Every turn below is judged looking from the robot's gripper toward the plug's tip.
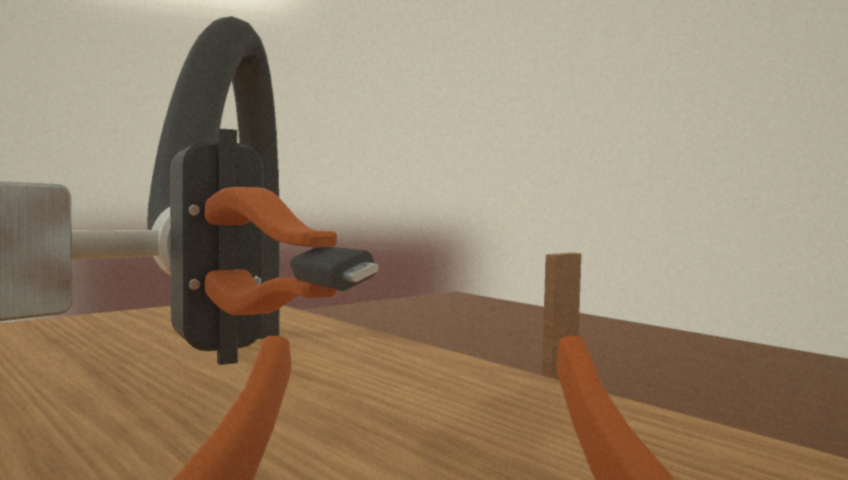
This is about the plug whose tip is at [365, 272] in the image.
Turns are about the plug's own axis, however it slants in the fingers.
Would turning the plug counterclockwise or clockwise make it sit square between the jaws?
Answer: Counterclockwise
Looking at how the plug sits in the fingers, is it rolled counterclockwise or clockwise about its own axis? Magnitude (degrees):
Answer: 23 deg clockwise
